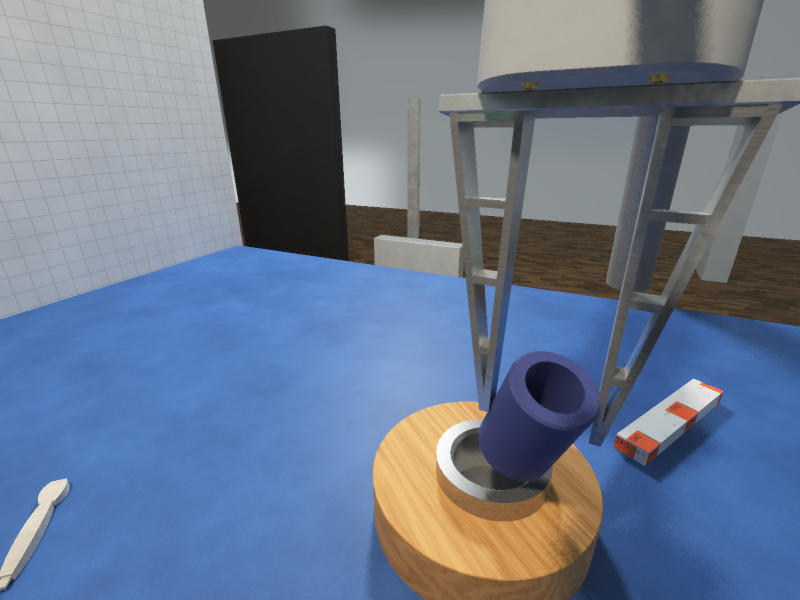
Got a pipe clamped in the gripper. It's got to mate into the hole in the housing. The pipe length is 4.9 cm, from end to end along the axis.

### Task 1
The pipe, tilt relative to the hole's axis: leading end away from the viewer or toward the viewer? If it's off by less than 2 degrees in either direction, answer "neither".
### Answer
away
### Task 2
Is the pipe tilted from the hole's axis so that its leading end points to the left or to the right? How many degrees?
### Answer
12.9 degrees left
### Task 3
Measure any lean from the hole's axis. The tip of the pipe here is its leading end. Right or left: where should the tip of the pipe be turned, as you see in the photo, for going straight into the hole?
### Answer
right
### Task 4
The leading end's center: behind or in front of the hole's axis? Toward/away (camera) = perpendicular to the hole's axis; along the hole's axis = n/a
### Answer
in front
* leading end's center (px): (515, 442)
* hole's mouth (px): (493, 455)
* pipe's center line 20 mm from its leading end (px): (529, 422)
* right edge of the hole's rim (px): (533, 464)
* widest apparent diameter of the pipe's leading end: 81 px
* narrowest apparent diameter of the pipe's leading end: 63 px
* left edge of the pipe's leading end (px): (478, 431)
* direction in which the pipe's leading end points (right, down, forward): [-0.10, 0.68, 0.72]
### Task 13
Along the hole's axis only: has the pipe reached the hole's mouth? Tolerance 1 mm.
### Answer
no
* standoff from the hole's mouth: 12.7 mm
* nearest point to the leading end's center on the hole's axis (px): (495, 435)
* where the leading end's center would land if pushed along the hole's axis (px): (512, 463)
